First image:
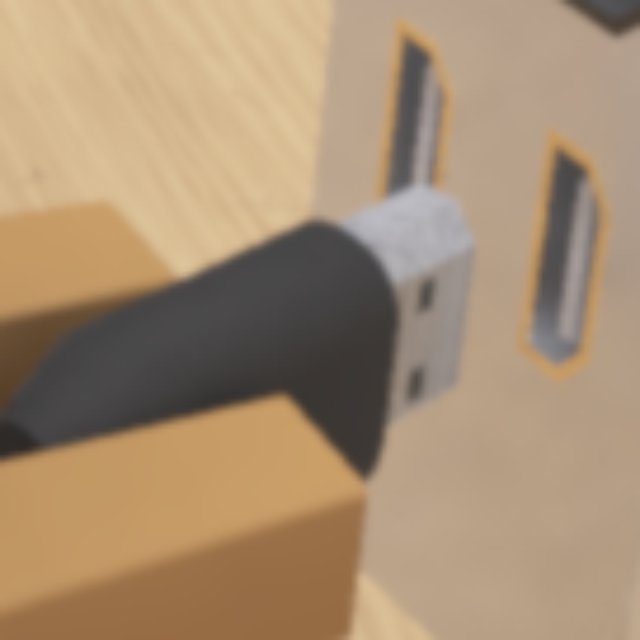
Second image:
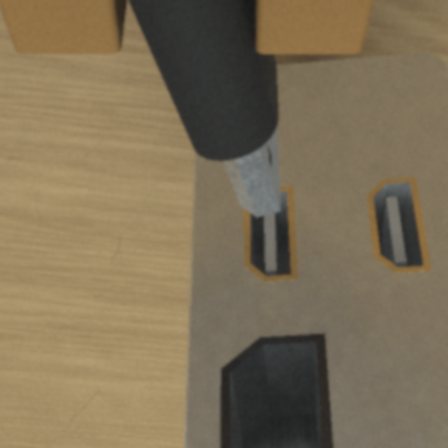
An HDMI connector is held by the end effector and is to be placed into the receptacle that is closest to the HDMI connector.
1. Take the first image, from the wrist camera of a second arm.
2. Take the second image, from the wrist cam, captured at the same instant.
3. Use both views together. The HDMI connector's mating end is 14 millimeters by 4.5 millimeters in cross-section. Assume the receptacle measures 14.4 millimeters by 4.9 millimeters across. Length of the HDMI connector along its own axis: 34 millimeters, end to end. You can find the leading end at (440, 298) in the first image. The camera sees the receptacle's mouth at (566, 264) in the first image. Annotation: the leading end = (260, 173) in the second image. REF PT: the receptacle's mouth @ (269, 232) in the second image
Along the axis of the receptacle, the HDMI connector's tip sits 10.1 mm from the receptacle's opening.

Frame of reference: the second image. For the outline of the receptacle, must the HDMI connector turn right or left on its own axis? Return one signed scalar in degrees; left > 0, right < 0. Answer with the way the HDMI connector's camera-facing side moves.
0

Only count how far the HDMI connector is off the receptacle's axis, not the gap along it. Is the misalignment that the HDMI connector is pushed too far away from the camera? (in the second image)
No

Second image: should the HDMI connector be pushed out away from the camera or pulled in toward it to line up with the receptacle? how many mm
pushed out away from the camera, 0.7 mm

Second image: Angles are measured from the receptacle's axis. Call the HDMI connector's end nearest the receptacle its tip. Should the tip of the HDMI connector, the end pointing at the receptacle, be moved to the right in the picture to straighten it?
No

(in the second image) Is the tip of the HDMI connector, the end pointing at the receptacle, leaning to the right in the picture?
Yes

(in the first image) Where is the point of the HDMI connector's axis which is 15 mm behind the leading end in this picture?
(264, 388)

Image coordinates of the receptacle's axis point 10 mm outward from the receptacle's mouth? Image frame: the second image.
(264, 169)

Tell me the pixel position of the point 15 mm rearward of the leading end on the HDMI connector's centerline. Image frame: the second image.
(218, 55)

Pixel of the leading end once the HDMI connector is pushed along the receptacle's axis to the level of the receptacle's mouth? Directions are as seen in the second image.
(265, 237)

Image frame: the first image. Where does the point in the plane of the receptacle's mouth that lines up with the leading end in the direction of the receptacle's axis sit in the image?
(572, 258)

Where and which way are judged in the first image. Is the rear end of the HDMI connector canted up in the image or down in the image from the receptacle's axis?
down

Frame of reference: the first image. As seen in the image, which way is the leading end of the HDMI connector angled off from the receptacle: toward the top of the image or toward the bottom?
top
